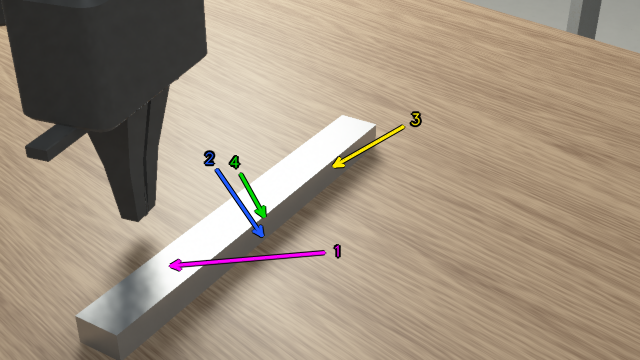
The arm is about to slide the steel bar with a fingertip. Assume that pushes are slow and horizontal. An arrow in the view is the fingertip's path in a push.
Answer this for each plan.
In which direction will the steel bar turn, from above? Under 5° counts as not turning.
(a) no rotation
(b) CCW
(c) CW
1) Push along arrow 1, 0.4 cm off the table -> c
